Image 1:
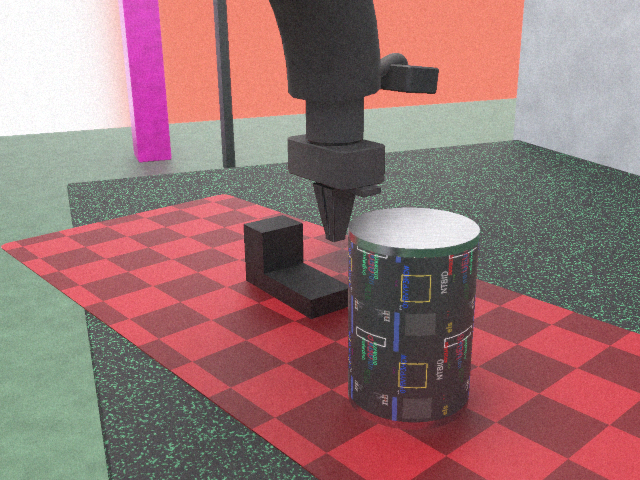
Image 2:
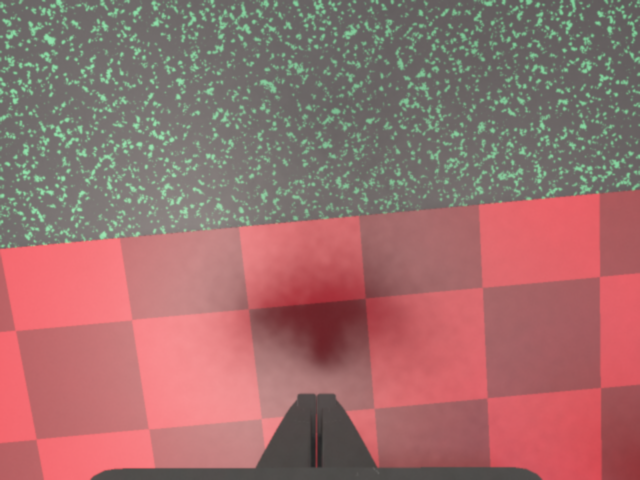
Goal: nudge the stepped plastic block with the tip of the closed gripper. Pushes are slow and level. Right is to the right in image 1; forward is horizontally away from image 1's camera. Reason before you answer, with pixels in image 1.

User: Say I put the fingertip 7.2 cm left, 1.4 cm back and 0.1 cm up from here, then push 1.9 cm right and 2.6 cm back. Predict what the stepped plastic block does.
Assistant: Center of mass: [287, 266]
Path: [255, 244] to [274, 254]
The line of the push goes through the center of mass.
That leaves almost no lever to turn it.
Answer: It slides along with almost no turn.
